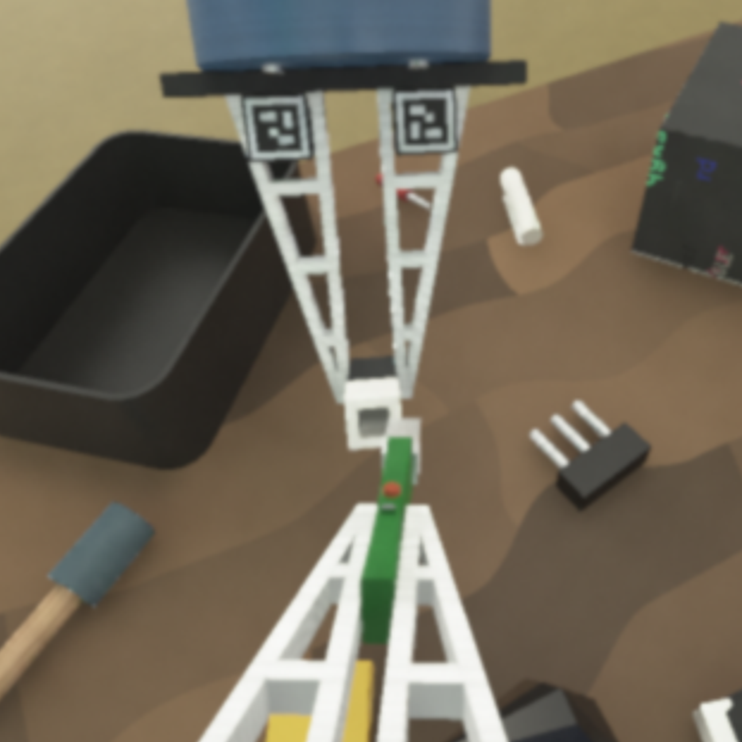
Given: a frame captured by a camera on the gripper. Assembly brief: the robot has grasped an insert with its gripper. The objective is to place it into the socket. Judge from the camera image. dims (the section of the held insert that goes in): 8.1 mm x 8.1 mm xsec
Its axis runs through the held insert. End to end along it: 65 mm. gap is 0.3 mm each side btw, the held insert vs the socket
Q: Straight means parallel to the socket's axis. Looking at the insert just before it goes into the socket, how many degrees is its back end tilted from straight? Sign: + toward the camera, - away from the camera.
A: -7°

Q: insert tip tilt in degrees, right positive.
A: 7

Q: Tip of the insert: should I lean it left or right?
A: Left.

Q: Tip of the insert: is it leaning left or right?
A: Right.

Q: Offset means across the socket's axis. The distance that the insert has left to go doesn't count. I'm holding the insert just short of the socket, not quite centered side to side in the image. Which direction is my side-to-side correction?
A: Leftward.

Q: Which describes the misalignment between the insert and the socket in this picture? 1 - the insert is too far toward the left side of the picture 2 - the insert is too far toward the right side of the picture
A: 2

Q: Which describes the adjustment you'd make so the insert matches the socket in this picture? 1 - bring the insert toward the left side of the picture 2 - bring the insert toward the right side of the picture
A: 1
